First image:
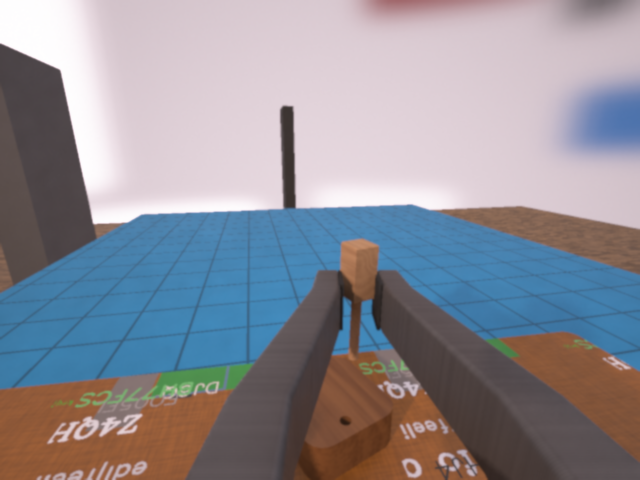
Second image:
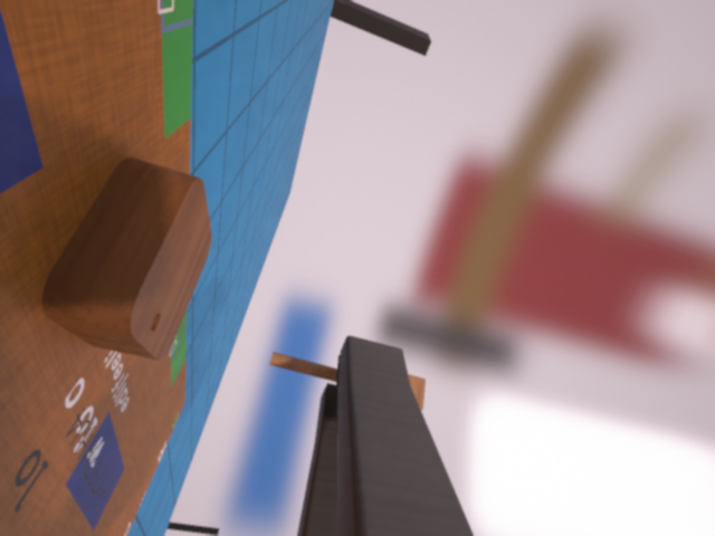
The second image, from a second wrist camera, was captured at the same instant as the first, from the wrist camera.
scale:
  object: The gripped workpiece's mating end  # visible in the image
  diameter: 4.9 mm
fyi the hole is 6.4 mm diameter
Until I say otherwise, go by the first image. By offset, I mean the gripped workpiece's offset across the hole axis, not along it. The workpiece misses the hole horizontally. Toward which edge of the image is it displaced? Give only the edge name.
right

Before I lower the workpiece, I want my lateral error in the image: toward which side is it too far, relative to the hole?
The right.

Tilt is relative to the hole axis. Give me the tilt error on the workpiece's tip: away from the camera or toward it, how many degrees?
Away from the camera, 1.6°

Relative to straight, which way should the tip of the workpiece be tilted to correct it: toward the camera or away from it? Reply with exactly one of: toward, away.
toward

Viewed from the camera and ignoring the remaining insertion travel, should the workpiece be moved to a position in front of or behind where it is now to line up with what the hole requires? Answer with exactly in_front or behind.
behind
